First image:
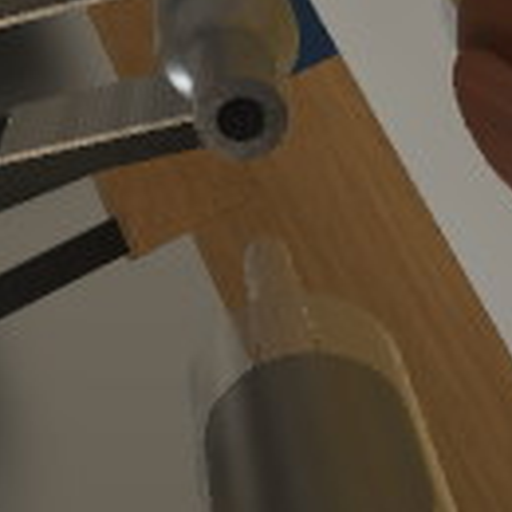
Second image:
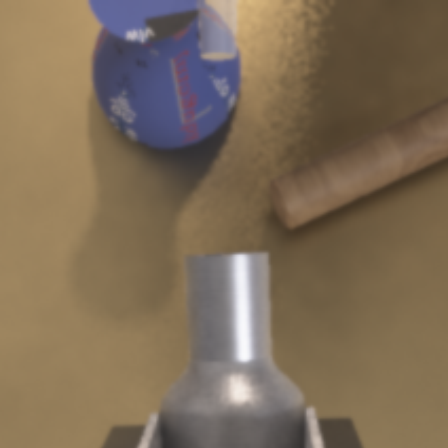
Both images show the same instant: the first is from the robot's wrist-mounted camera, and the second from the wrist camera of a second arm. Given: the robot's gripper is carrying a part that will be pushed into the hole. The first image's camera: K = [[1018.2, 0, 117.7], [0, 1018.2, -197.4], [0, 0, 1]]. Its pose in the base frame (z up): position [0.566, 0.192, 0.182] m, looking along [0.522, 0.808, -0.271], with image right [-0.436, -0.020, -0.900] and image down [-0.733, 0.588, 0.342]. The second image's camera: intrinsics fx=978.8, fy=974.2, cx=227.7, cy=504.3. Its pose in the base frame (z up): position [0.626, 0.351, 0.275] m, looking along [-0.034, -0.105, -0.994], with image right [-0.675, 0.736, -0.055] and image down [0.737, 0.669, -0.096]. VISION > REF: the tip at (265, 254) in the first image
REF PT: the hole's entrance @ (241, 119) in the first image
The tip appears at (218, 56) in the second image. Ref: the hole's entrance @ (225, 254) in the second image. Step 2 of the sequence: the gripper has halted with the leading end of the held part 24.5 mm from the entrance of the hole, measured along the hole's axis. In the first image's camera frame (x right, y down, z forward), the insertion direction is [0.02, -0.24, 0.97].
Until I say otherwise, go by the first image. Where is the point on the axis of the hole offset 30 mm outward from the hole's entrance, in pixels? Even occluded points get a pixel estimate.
(272, 293)

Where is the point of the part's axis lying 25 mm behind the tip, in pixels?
(317, 484)

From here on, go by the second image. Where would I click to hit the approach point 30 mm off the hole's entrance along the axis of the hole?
(216, 9)

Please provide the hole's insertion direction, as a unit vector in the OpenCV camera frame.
[0.04, 0.96, 0.27]

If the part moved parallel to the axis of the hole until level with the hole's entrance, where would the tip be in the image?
(226, 254)

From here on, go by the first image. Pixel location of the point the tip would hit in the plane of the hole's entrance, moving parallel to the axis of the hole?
(241, 119)

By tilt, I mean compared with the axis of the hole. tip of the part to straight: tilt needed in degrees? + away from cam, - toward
+2°

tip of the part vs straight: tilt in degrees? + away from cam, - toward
-2°

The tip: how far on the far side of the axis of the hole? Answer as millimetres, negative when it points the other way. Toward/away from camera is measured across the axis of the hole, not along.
0.0
